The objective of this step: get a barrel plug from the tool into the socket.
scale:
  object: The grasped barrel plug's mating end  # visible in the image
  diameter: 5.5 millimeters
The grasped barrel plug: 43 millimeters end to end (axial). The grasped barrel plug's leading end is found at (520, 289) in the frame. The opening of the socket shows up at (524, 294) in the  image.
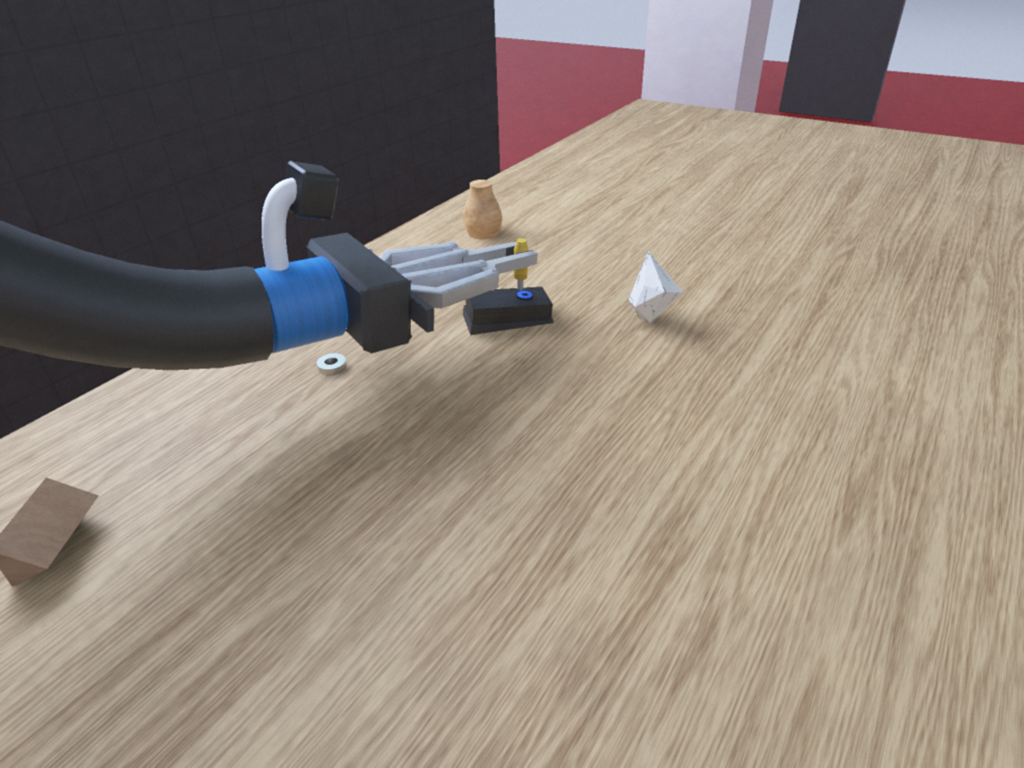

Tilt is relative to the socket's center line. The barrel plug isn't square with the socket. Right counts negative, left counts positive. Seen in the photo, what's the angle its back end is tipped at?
2°
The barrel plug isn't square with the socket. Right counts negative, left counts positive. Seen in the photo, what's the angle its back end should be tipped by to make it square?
-2°
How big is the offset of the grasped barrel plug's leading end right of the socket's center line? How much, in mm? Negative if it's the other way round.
-4
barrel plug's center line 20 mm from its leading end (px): (520, 266)
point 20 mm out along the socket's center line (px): (526, 272)
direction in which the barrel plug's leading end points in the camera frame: [-0.02, 0.81, 0.59]
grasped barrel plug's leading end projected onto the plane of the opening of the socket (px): (519, 293)
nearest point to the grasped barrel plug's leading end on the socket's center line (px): (525, 290)
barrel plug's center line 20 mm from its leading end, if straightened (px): (521, 266)
